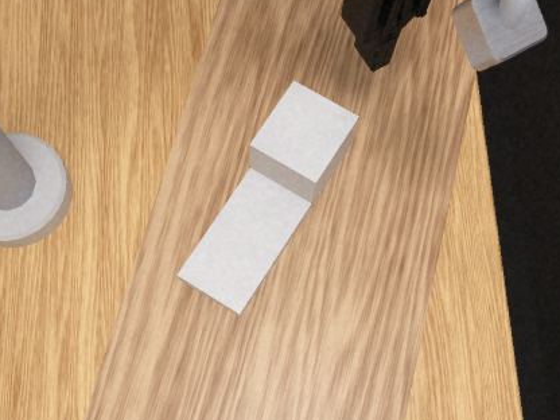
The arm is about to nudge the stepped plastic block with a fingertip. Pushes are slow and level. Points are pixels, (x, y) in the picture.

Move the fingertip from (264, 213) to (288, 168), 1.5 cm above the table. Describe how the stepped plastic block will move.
It slides along with almost no turn.

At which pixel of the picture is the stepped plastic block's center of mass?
(285, 174)
